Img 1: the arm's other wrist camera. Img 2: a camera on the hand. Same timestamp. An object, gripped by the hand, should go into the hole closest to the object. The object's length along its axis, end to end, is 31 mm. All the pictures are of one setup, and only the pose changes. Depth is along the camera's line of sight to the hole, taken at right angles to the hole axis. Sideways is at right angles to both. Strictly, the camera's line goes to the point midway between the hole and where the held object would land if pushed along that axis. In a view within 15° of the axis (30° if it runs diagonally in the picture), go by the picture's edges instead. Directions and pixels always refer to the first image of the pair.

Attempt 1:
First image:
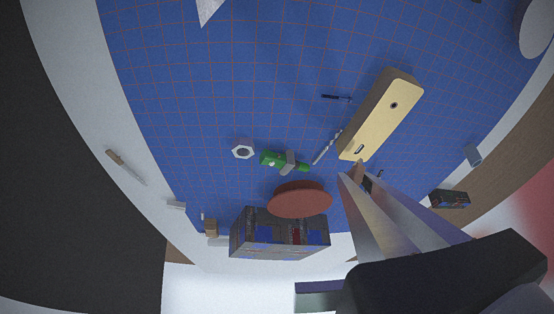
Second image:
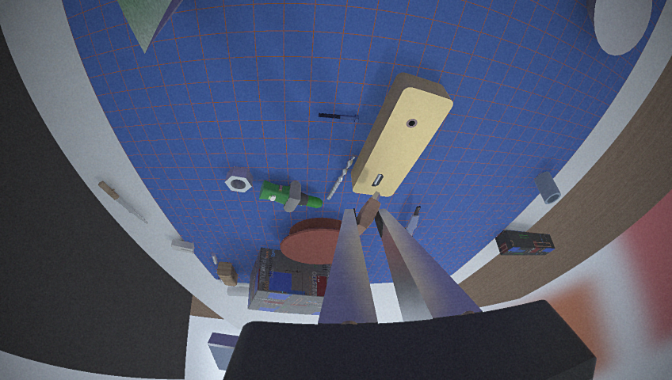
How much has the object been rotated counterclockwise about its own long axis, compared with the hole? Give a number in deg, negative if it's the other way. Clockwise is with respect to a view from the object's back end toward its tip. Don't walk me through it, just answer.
-1.8

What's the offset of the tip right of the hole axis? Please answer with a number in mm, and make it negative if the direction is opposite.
-4.7

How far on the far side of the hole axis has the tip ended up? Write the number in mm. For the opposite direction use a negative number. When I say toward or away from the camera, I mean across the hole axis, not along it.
2.5
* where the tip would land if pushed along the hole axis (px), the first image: (355, 152)
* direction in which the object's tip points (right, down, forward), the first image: [0.43, -0.72, 0.55]

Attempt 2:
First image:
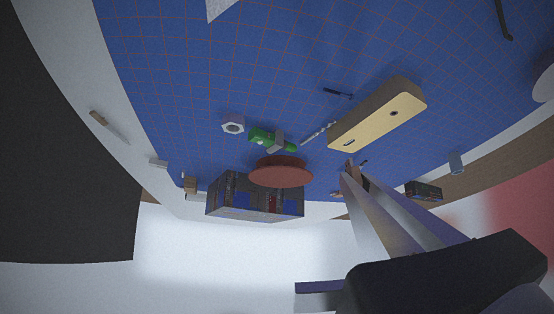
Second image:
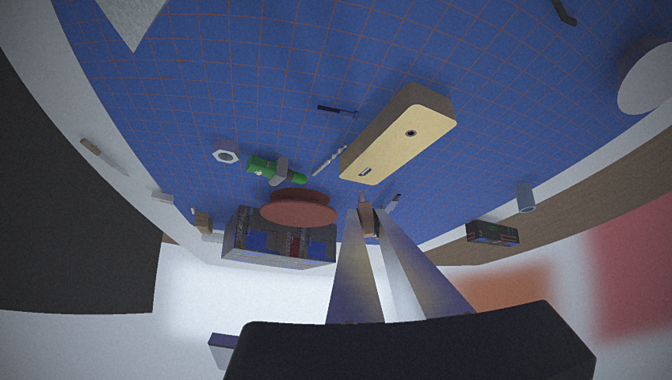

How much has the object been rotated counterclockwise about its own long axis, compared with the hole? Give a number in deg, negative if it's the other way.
23.7

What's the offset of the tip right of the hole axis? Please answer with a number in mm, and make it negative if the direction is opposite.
-2.4

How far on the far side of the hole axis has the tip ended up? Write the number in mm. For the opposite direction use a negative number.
-4.1
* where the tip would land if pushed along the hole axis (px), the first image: (346, 141)
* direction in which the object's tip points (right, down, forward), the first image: [-0.13, -0.93, 0.34]

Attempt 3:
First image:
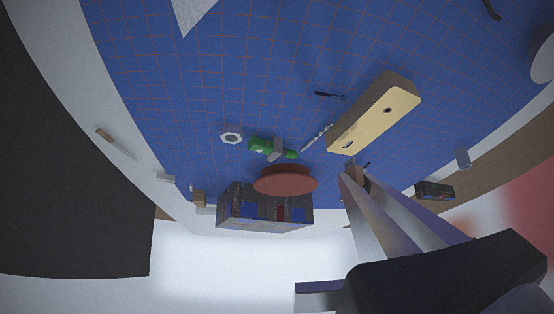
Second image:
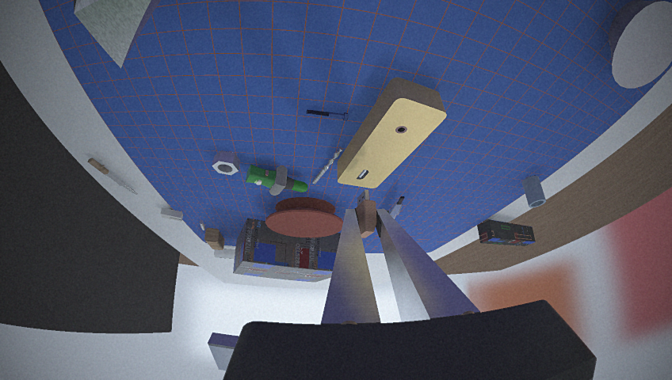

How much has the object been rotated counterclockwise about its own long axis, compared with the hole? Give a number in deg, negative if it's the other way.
0.0

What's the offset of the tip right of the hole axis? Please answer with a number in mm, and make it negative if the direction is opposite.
-0.2

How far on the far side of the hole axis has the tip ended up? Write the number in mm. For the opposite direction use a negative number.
-0.2
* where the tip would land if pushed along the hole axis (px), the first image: (347, 144)
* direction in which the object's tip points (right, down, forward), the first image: [0.00, -0.89, 0.45]

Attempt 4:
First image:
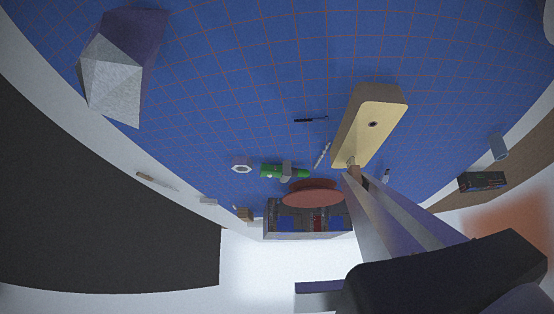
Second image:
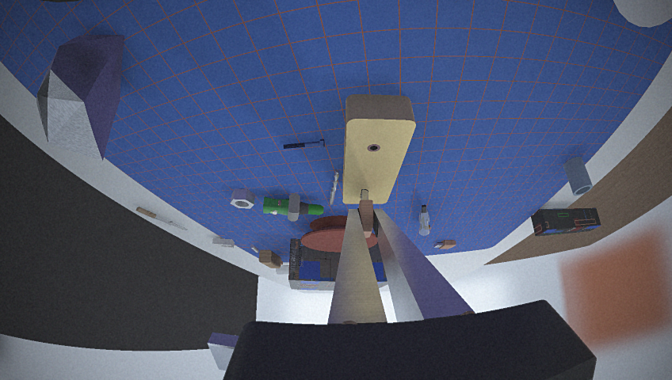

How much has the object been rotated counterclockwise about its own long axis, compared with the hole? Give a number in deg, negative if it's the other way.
0.0

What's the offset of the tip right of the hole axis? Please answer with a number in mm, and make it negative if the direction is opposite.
0.0

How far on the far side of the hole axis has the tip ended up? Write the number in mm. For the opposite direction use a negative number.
0.0
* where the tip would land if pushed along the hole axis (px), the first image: (350, 160)
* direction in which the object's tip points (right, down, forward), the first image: [0.00, -0.89, 0.45]
